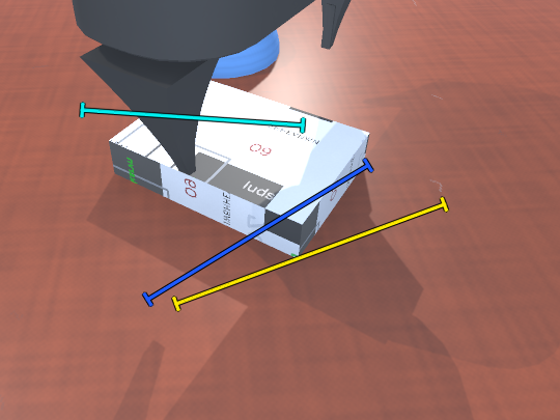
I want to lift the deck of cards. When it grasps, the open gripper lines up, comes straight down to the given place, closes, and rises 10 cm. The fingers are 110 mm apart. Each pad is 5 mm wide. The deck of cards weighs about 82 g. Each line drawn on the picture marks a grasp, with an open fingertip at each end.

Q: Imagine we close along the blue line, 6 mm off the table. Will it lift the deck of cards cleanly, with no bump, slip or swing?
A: No.
